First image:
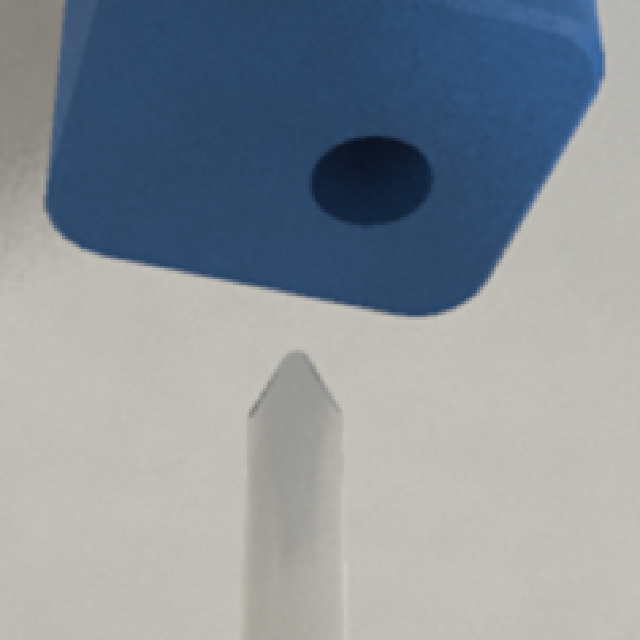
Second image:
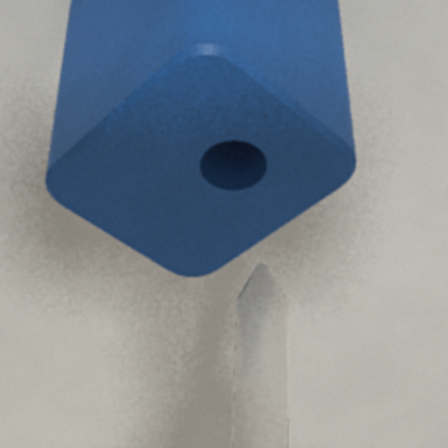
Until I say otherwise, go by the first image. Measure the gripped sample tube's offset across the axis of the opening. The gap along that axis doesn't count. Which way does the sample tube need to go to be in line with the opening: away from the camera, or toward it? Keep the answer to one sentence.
It needs to go toward the camera.
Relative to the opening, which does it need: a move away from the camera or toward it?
toward
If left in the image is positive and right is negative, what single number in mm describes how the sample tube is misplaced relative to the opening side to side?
+6.8 mm
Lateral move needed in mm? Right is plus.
6.8 mm
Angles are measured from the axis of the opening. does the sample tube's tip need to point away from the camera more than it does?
no
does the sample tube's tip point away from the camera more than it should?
yes
